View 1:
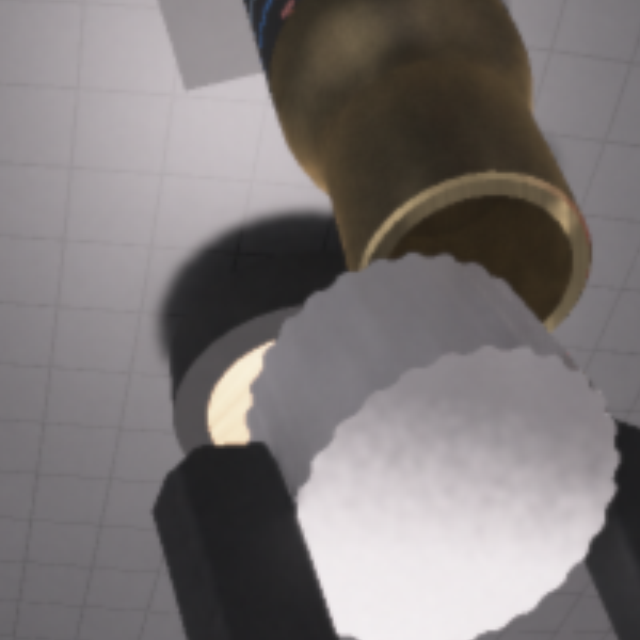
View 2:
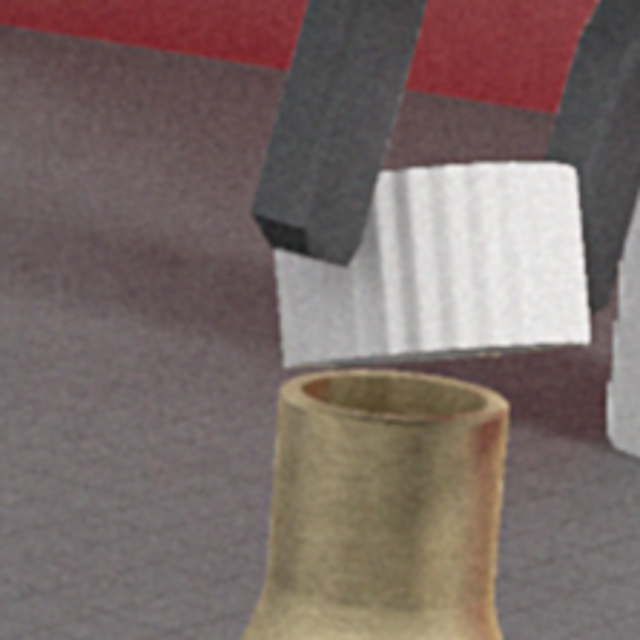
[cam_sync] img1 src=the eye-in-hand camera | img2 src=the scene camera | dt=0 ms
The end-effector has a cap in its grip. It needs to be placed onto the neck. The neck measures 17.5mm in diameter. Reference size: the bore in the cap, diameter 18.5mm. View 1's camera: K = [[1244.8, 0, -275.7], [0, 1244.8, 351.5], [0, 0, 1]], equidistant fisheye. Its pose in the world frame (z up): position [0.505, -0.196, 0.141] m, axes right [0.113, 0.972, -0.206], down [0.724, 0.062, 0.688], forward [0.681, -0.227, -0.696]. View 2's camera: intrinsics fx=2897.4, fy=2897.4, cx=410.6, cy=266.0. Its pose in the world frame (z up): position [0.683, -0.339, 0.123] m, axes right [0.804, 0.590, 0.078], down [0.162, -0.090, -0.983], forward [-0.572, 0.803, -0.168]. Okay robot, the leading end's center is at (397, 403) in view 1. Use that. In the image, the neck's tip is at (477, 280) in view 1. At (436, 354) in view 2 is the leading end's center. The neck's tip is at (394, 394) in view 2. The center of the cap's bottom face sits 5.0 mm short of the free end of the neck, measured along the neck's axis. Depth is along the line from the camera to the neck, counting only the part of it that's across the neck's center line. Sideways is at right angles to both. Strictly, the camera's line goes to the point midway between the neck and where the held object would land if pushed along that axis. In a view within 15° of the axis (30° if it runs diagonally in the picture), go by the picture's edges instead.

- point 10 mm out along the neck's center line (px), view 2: (404, 265)
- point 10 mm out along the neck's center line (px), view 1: (512, 385)

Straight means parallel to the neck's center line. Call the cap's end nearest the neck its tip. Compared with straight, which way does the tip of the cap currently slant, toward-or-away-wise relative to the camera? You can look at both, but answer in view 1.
Away from the camera

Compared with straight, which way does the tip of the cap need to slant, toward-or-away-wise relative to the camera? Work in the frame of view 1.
Toward the camera
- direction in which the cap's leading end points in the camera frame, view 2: [0.08, 0.99, -0.07]

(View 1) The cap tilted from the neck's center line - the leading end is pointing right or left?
left

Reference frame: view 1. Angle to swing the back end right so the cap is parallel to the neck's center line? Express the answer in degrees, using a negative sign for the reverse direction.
-12
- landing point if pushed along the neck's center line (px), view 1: (385, 352)
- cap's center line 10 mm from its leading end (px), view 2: (425, 218)
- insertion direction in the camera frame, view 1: [0.21, -0.69, 0.70]
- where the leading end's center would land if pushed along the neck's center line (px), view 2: (431, 421)

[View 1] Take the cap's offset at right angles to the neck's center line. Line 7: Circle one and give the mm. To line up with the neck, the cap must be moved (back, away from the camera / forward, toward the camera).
Forward, toward the camera, 3.9 mm

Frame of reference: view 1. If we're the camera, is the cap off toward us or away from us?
away from us

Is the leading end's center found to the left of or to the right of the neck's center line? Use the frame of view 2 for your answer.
right

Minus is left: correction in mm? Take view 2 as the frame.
-2.9 mm
